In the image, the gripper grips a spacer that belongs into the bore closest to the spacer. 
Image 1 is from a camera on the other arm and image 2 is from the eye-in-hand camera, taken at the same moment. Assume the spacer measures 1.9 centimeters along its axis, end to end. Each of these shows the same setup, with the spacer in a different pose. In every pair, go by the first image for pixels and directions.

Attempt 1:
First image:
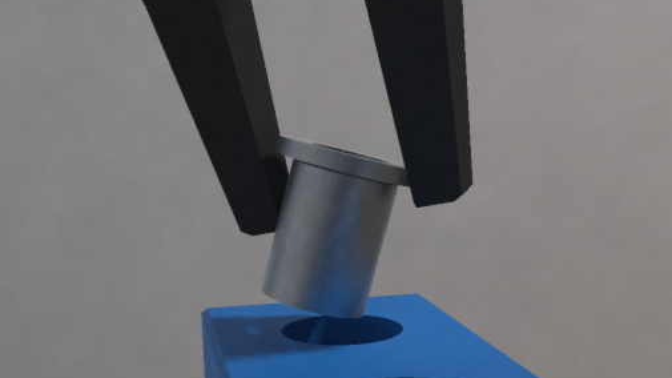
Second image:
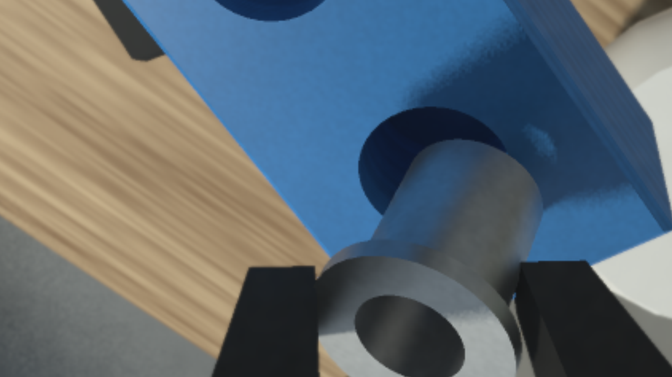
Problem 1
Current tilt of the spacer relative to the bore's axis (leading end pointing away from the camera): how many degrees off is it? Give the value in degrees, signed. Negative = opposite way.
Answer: -1
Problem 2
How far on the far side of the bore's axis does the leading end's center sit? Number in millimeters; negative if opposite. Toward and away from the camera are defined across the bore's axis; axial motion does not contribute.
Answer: 2

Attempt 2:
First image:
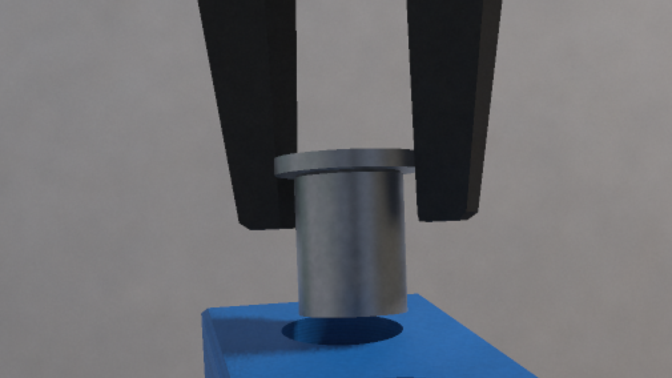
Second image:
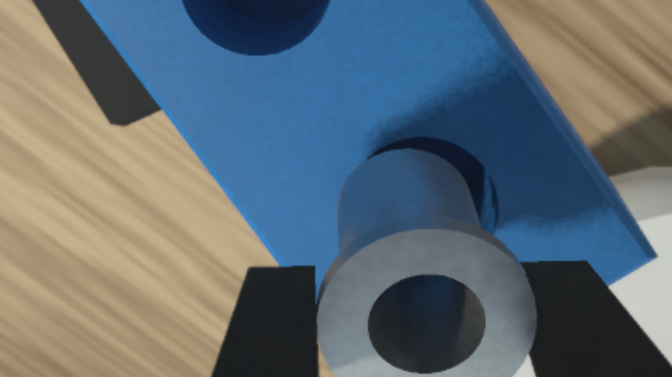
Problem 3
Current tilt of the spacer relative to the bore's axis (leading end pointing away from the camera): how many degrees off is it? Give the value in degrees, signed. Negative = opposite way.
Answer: -9
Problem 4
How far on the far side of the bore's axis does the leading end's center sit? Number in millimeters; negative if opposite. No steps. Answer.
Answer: -1
